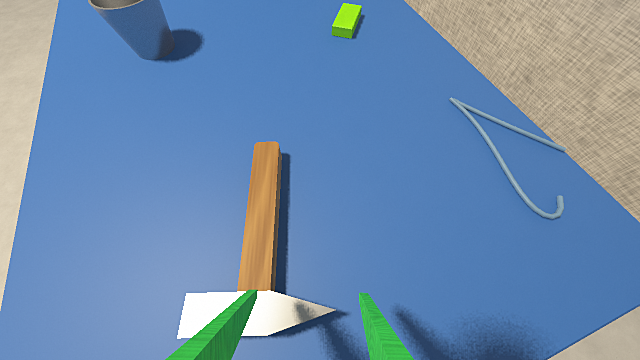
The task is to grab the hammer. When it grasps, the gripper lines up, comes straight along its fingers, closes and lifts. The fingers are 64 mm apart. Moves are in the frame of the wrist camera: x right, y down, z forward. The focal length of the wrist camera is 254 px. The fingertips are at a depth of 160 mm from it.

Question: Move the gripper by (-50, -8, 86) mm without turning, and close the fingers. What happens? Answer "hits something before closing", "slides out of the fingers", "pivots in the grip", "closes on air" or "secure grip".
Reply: pivots in the grip

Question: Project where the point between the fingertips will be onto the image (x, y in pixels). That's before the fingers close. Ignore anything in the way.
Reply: (261, 246)

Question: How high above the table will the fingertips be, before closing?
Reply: 9 mm
